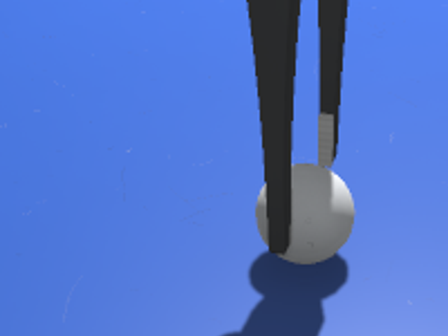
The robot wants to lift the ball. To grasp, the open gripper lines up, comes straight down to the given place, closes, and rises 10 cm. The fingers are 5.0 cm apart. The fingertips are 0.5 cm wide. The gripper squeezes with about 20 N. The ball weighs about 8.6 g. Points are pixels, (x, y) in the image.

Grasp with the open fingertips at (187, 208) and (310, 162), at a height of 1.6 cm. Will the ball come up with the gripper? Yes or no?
No
